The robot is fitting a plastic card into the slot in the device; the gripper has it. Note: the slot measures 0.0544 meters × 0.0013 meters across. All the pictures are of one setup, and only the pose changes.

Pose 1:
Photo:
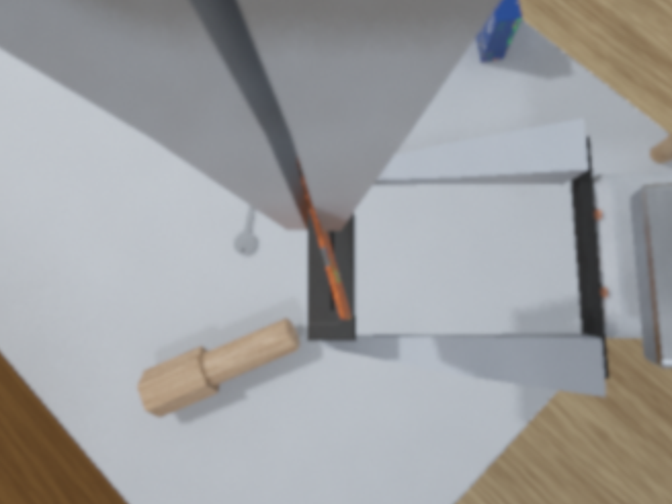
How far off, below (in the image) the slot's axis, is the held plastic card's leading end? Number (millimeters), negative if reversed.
3.6

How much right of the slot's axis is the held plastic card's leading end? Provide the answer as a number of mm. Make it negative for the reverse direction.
0.2

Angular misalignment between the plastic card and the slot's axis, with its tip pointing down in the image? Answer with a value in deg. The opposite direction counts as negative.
3

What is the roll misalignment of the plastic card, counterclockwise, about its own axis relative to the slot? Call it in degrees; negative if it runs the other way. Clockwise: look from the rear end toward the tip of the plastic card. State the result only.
16

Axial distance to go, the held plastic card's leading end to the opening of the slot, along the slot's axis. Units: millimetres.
Hard to tell from nearly end-on: roughly 4 to 26 mm. A side view would settle it.

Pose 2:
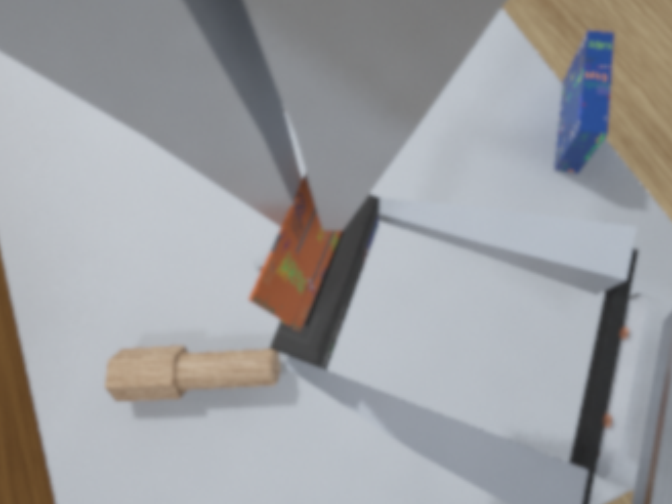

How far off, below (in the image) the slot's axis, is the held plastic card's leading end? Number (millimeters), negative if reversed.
3.2

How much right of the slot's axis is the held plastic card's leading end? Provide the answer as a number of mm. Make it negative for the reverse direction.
-1.1

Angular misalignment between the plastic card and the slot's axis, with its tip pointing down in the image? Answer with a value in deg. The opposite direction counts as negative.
-2

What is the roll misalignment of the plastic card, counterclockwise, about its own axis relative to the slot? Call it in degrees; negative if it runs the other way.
-2

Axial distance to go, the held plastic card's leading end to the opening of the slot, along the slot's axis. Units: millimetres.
Hard to tell from nearly end-on: roughly 0 to 15 mm. A side view would settle it.

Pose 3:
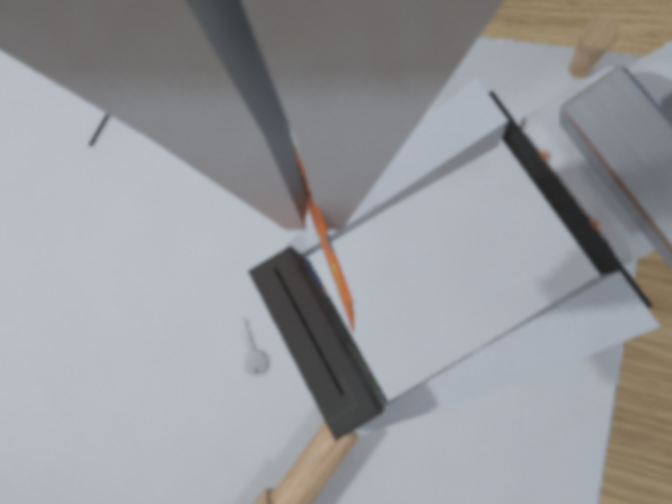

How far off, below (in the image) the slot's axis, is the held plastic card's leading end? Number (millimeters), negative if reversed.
-24.1

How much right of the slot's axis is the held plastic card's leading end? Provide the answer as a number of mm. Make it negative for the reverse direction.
8.6

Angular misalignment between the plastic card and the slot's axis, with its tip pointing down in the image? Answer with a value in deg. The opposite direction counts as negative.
3

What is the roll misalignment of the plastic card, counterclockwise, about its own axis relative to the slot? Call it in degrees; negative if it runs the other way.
-9

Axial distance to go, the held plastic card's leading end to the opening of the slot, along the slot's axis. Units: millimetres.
Hard to tell from nearly end-on: roughly 0 to 12 mm. A side view would settle it.

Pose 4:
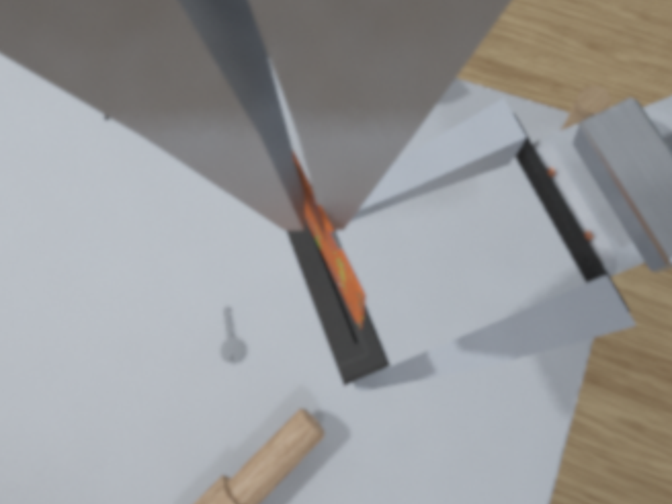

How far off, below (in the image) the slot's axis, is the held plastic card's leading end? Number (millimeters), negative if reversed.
-2.3

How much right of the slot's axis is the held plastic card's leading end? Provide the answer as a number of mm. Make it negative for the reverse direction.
-0.8

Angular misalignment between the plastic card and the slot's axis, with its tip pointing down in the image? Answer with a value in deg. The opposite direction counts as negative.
-3

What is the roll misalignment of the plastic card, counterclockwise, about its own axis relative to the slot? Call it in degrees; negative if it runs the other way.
4

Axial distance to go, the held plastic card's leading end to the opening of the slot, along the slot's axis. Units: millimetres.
Hard to tell from nearly end-on: roughly 7 to 28 mm. A side view would settle it.
